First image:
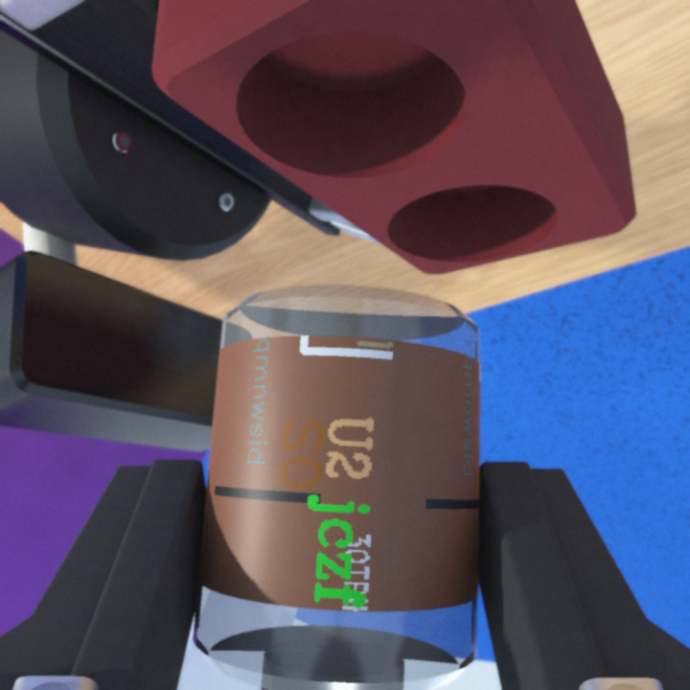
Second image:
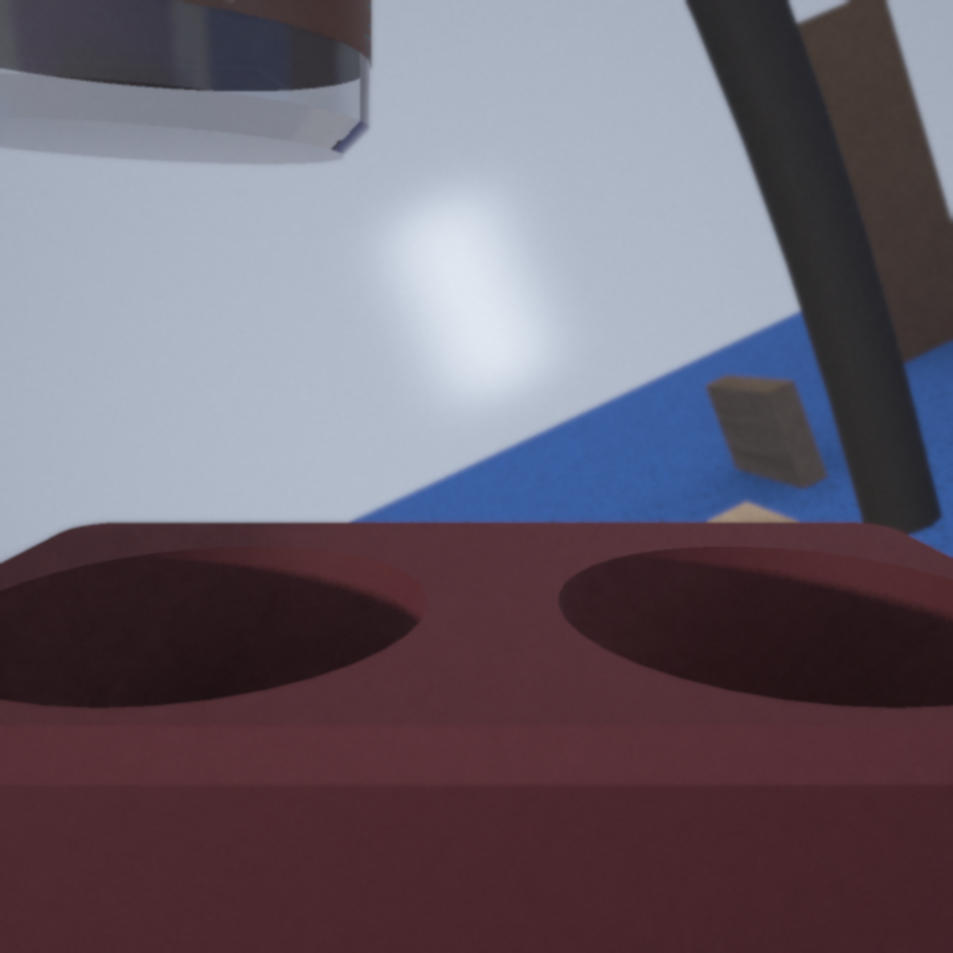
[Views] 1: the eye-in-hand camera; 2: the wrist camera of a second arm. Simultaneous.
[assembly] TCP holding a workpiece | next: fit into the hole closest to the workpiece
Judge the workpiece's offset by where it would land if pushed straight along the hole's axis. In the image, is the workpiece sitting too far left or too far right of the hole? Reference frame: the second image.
Left
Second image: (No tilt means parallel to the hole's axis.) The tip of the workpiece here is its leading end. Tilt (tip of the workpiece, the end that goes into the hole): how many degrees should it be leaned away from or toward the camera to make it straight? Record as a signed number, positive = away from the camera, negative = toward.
-5°
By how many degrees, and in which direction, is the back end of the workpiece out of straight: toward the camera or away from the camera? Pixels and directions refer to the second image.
5°, toward the camera
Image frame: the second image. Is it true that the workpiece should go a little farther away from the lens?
No
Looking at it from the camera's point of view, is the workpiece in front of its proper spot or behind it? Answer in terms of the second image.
behind
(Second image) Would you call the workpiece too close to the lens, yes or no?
No
